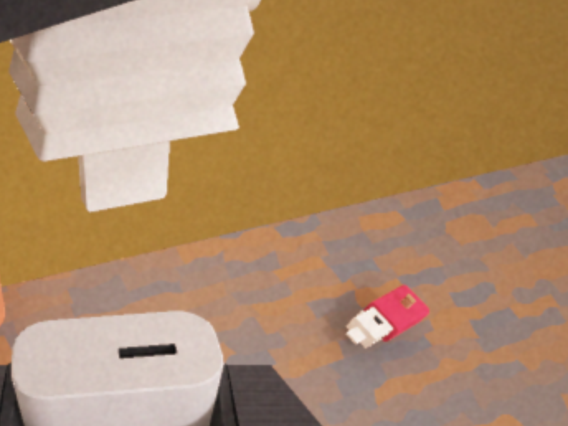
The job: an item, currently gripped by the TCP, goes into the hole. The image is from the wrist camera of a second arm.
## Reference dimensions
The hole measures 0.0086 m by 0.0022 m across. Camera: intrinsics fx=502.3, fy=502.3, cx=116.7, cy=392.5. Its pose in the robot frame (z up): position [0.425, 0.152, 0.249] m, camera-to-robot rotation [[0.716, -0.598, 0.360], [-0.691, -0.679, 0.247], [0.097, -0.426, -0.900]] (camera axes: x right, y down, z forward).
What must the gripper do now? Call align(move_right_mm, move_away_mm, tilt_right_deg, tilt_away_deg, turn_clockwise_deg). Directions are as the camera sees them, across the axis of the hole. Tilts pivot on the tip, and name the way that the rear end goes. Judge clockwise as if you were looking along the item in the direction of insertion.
align(3.3, 4.3, 0, -1, 13)
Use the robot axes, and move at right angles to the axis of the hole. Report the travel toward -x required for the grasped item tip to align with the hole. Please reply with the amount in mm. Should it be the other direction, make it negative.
-5
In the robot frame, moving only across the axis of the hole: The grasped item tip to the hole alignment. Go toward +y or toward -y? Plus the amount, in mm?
0 mm
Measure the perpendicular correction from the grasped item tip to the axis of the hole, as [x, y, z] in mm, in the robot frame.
[5.4, 0.4, -0.6]
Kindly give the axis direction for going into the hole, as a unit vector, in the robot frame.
[-0.09, -0.24, -0.97]
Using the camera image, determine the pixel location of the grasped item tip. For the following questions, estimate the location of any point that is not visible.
[124, 200]
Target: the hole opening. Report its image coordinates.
[147, 351]
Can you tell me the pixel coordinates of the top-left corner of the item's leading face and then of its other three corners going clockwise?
[83, 202], [157, 189], [164, 197], [88, 212]
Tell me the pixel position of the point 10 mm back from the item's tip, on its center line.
[123, 89]
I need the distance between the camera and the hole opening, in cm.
7.4 cm
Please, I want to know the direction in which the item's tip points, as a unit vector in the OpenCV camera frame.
[0.02, 0.65, 0.76]
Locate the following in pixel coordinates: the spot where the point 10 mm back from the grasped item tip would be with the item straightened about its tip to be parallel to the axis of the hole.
[124, 91]
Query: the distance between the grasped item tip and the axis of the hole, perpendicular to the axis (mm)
5 mm
